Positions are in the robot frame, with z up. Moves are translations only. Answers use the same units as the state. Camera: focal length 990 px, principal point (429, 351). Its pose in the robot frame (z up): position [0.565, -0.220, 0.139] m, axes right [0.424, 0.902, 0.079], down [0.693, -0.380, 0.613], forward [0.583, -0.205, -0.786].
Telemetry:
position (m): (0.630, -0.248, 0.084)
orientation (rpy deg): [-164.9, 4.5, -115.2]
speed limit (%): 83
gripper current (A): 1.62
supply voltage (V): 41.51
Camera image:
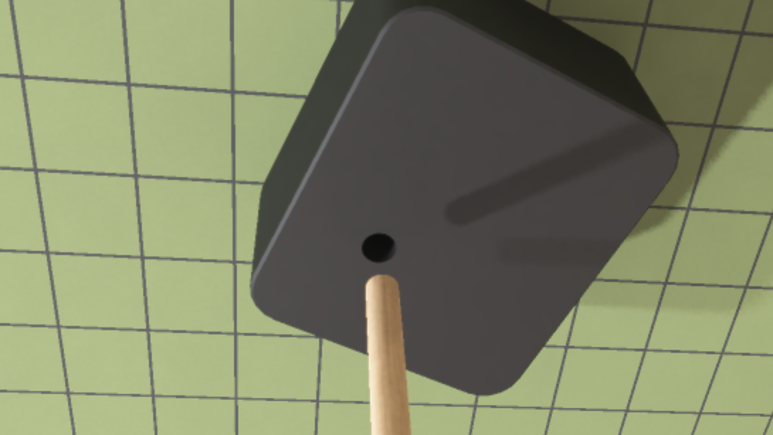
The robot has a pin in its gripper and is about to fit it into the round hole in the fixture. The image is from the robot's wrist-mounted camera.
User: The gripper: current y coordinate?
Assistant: -0.248 m
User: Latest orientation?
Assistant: [-164.9, 4.5, -115.2]
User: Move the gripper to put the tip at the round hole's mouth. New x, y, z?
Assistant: (0.630, -0.248, 0.074)
